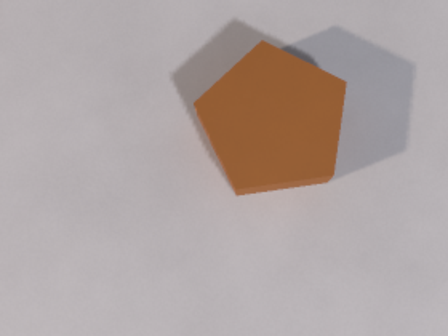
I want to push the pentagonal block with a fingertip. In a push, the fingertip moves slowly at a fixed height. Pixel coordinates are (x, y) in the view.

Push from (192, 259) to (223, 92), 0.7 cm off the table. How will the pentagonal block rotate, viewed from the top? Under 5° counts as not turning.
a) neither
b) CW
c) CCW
b
